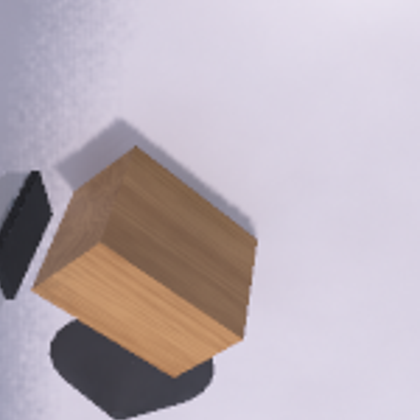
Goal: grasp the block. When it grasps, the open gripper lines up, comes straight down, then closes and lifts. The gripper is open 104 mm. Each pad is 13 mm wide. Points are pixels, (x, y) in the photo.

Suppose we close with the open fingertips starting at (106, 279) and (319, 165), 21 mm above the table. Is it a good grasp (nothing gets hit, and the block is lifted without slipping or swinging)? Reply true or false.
true
